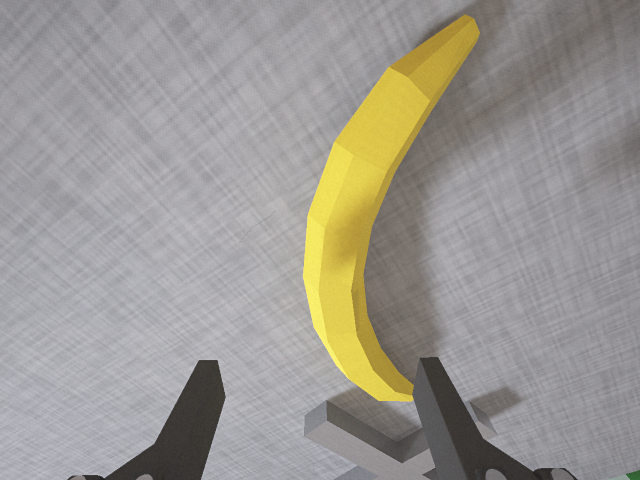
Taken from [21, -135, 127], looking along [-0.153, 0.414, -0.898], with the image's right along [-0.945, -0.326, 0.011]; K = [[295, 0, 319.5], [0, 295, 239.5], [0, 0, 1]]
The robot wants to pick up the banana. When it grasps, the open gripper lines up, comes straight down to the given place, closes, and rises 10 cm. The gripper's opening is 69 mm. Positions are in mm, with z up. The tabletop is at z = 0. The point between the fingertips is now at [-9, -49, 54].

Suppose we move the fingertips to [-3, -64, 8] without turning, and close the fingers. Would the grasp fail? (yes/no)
no

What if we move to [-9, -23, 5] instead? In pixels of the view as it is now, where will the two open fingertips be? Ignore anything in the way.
[238, 332] and [366, 331]
